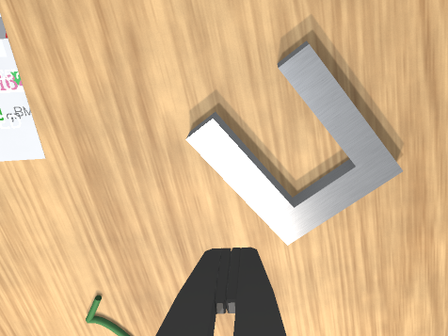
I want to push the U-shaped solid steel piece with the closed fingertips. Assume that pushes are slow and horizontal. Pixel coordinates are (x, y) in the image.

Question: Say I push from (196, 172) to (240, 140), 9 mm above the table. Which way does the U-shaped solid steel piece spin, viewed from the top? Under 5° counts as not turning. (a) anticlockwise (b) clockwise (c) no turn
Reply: b
